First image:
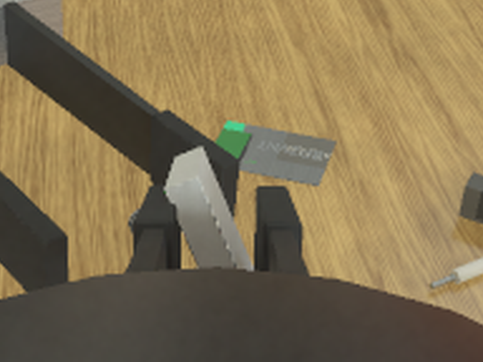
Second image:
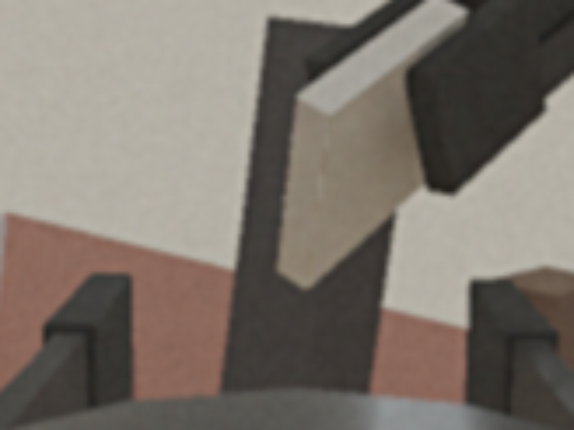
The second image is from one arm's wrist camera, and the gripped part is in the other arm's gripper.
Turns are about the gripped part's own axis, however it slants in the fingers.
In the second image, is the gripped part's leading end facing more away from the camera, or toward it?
Toward

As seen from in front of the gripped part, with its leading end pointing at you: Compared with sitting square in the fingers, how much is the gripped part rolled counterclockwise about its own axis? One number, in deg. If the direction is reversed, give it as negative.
-23

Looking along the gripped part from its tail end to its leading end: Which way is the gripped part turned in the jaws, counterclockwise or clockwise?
Counterclockwise

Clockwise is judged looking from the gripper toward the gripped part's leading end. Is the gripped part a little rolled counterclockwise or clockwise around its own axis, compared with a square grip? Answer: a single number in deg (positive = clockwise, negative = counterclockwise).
-23

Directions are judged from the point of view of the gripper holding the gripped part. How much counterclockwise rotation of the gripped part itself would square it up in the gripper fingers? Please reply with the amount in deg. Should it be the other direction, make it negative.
-23

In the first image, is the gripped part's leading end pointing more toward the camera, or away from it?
Away
